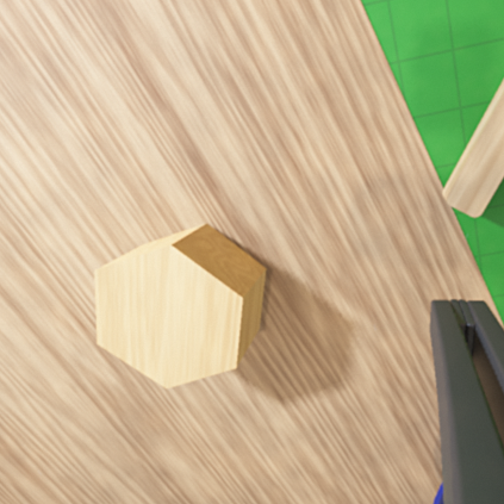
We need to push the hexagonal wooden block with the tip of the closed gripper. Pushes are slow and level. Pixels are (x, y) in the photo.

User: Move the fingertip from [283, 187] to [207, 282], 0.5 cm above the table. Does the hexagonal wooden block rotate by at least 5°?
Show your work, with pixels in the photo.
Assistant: In the photo, it goes mostly down.
The center of mass is at [187, 303]. Projected to the push's height, it's at [199, 291].
The push's line passes through the center of mass.
Pushing down, through the center of mass, slides it with almost no turn.
Answer: No.
